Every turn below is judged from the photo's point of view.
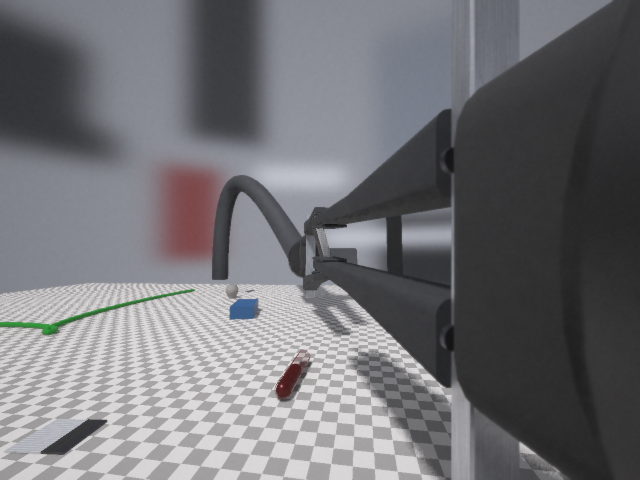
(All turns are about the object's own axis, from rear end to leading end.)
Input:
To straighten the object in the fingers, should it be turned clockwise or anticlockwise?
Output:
clockwise
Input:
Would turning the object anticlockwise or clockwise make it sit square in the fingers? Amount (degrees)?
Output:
clockwise, 16 degrees
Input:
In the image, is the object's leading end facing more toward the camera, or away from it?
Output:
away
